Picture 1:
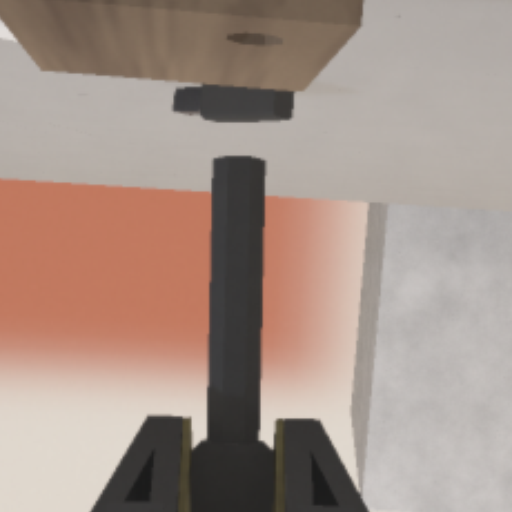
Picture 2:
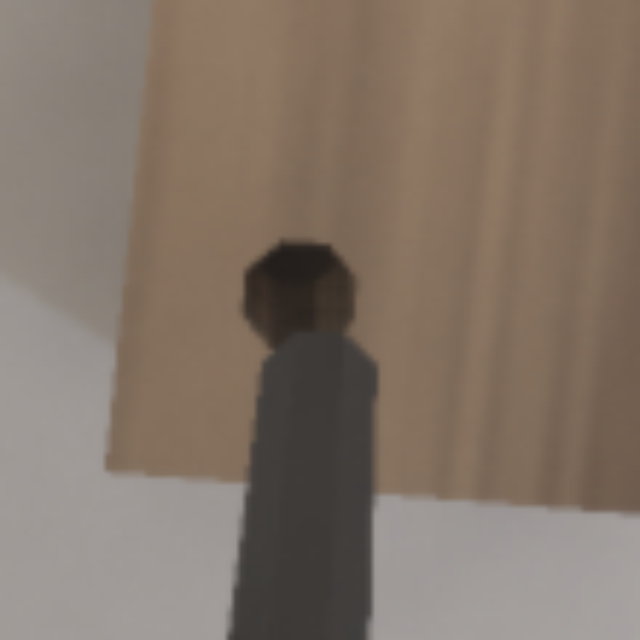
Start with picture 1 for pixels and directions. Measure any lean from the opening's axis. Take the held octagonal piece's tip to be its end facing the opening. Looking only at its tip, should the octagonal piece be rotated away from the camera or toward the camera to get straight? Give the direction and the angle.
Toward the camera, 9°

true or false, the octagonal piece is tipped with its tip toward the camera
false

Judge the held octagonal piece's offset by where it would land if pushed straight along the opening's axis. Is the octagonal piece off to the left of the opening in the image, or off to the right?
It's off to the left.

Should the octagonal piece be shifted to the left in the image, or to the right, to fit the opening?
It should be shifted to the right.

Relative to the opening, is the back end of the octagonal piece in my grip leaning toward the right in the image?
Yes

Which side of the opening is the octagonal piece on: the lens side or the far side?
the lens side

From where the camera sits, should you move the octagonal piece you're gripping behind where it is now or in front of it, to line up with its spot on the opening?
Behind

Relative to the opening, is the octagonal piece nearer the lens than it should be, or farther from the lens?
Nearer
